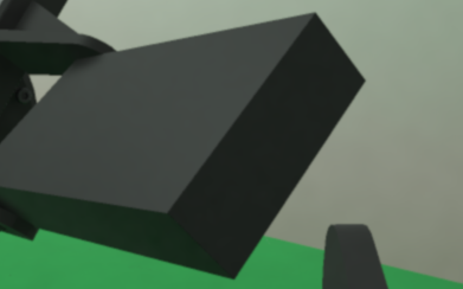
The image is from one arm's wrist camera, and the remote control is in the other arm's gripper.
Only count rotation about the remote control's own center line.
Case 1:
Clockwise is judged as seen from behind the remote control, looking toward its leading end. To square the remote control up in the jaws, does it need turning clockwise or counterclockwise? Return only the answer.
clockwise

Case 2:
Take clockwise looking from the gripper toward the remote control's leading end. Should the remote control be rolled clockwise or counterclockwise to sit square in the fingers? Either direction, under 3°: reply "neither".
clockwise

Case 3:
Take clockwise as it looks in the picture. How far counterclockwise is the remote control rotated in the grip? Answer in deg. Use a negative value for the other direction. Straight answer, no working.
-12
